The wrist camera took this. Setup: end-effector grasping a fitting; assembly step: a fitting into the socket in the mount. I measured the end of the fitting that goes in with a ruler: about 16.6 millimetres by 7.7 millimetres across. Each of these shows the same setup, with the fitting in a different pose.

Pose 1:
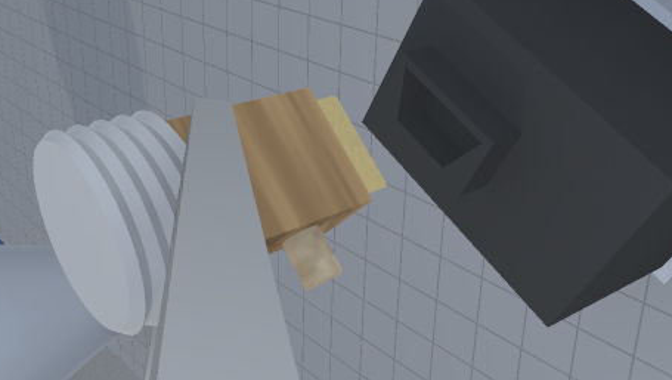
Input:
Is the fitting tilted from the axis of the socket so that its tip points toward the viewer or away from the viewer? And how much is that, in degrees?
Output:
7° away
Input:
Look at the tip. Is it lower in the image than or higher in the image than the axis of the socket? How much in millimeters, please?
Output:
0.1 mm lower
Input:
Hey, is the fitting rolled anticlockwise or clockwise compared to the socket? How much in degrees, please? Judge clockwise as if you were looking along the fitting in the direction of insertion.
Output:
17° clockwise

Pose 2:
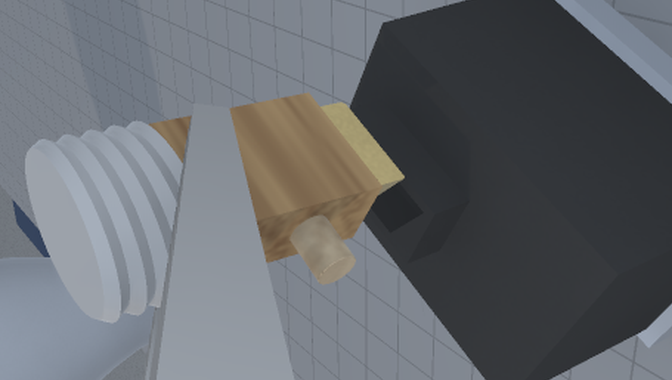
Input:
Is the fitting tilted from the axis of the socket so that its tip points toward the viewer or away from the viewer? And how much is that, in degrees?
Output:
5° away
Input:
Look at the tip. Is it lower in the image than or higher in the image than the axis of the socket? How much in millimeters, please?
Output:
5.1 mm higher
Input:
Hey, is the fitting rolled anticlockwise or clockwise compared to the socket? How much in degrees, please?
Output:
0°

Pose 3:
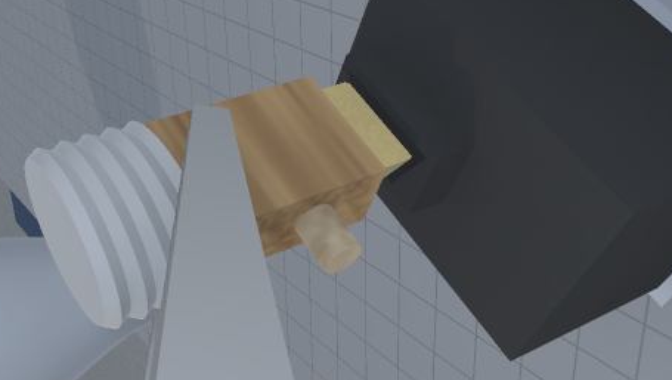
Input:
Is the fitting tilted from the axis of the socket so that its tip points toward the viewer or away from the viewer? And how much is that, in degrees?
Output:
0°
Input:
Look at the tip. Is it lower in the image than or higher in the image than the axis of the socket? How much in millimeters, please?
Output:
0.0 mm
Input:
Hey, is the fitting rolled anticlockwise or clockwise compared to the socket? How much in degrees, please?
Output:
0°

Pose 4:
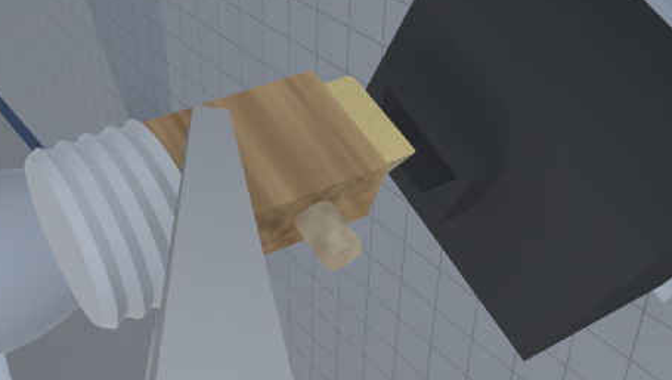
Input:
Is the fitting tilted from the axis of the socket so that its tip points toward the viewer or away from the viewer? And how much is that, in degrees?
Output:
1° toward
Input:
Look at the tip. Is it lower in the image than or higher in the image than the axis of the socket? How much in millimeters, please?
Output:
4.5 mm higher
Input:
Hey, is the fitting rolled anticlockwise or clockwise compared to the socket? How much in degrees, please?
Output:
7° anticlockwise

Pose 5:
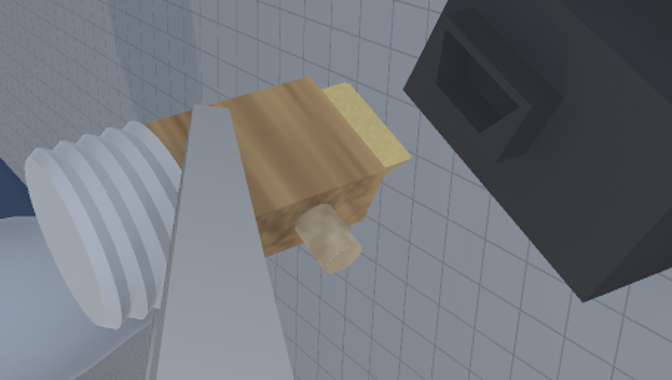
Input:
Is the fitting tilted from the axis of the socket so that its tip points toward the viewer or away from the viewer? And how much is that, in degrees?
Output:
1° toward
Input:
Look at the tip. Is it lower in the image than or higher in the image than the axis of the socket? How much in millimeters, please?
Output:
3.8 mm lower
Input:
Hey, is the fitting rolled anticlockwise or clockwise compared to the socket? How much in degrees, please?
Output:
0°

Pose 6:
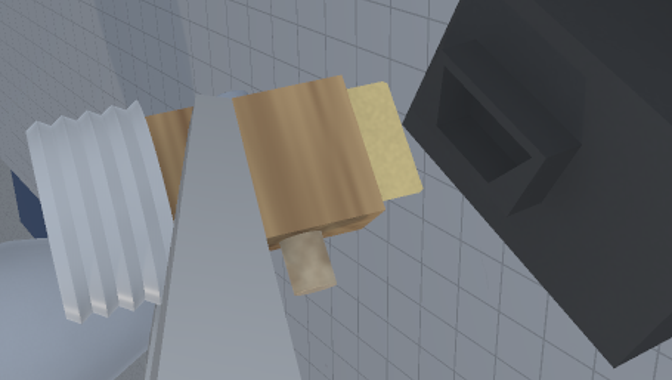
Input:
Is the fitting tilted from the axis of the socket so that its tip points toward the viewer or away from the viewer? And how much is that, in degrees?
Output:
14° toward
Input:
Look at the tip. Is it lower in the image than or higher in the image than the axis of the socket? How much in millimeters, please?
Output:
2.1 mm higher
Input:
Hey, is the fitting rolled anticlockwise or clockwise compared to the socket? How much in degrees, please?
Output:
21° clockwise

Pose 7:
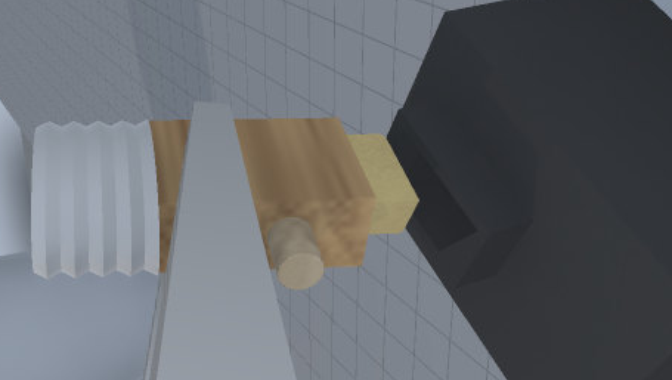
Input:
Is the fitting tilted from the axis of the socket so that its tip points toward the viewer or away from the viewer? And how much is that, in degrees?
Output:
12° toward
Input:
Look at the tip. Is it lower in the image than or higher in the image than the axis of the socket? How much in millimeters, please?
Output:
2.4 mm higher
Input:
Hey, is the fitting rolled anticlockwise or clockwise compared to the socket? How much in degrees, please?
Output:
16° anticlockwise

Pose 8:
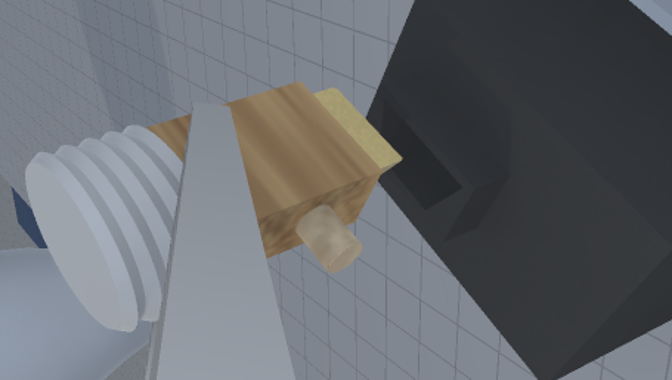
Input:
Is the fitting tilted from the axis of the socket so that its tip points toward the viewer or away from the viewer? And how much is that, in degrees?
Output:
6° away
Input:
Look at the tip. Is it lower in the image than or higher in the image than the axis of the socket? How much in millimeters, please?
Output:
5.9 mm higher
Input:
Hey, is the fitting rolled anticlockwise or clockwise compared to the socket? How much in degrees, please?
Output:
0°
